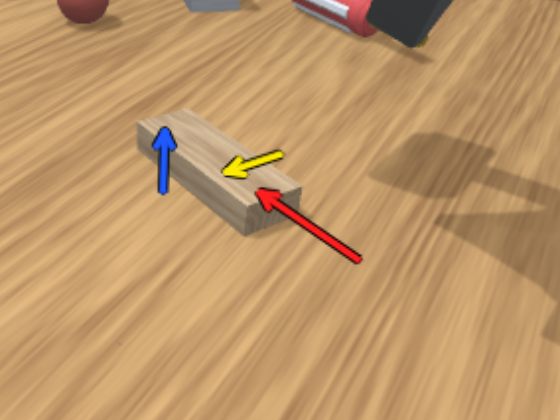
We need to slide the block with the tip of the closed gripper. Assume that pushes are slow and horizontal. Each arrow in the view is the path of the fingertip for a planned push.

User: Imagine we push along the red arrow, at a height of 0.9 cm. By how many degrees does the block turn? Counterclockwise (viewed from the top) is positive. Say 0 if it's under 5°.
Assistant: 0
